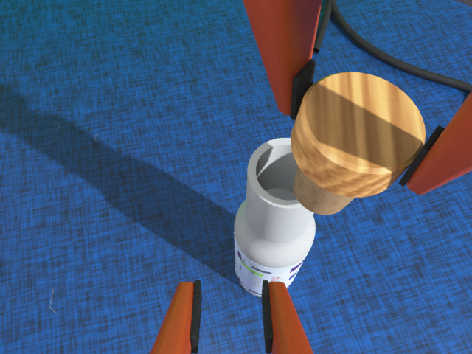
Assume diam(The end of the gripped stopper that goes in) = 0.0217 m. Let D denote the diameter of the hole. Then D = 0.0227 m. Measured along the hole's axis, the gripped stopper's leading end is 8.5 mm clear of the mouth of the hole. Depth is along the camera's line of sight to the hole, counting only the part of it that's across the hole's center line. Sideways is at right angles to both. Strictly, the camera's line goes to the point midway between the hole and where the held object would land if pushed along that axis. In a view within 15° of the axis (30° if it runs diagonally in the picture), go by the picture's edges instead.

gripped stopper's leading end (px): [321, 188]
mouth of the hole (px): [287, 171]
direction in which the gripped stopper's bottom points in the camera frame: [-0.07, 0.48, 0.87]
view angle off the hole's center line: 29.2 degrees
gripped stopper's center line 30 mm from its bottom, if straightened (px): [343, 137]
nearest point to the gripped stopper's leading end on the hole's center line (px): [290, 159]
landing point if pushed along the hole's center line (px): [316, 199]

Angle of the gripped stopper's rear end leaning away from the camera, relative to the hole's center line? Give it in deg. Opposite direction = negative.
2.6

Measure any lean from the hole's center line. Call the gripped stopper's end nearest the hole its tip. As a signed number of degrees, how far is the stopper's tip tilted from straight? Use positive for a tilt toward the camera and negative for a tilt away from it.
+2.6°

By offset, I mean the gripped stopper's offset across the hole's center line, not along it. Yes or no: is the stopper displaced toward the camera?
Yes

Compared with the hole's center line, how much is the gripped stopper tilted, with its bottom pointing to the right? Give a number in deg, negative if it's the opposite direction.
-4.1

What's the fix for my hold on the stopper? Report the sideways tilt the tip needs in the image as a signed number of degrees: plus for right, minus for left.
4.1°
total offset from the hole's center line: 14.4 mm
